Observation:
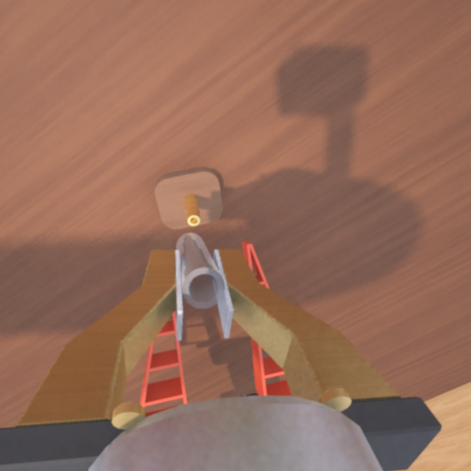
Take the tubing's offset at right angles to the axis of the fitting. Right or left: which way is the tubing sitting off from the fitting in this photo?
left
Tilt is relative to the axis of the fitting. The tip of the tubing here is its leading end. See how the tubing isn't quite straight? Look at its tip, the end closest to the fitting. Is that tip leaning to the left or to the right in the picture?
Left
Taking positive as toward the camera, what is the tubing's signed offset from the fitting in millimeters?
+2 mm
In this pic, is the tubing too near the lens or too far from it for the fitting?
Too near
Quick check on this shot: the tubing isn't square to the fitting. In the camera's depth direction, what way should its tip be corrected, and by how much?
Toward the camera, 20°
